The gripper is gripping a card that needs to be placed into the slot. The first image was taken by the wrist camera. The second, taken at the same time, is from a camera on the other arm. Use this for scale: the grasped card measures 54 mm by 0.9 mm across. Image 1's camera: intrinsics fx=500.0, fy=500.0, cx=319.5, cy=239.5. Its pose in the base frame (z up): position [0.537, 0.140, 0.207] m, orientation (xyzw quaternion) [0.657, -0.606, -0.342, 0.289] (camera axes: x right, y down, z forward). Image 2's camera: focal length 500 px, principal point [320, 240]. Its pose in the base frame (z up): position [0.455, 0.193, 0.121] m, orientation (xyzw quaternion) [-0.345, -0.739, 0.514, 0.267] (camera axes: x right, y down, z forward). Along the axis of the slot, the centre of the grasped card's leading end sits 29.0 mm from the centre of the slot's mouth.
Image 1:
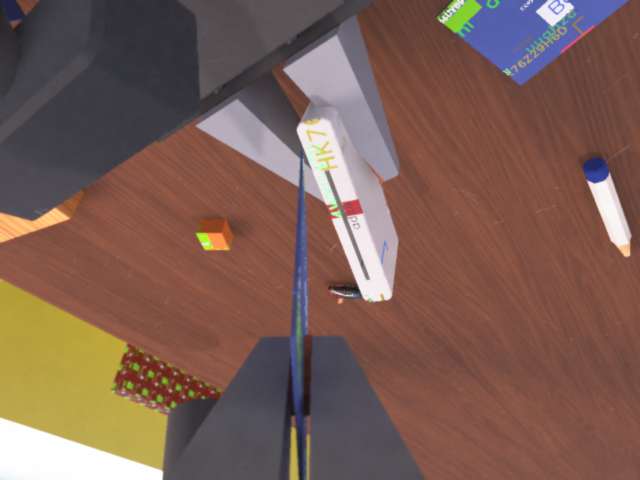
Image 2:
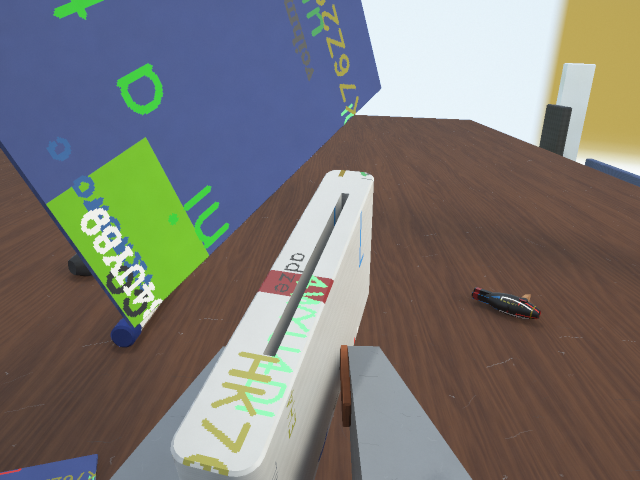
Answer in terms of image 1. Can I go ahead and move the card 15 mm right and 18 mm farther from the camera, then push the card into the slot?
No. Tilt the card's back end 9 degrees left and 13 degrees farther from the camera, pivoting on its tip. Roll it 18 degrees counterclockwise, as seen from its back end. Then make that move, and push it straight in.
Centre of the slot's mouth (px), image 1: [349, 229]
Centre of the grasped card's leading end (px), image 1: [304, 228]
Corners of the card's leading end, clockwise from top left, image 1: [300, 154], [303, 154], [308, 293], [305, 293]
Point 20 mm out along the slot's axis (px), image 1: [340, 262]
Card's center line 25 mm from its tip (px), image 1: [303, 270]
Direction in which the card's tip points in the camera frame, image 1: [-0.02, -0.49, 0.87]
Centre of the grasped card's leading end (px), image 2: [286, 179]
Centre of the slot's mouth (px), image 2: [315, 256]
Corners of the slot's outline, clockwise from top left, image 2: [341, 193], [349, 194], [275, 355], [263, 352]
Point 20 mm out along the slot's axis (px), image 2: [312, 165]
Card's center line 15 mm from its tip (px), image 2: [243, 66]
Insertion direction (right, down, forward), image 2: [0.02, 0.83, 0.55]
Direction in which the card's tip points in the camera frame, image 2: [0.29, 0.78, 0.55]
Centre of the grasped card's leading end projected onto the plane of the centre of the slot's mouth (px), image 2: [297, 340]
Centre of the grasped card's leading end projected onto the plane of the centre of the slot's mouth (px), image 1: [321, 181]
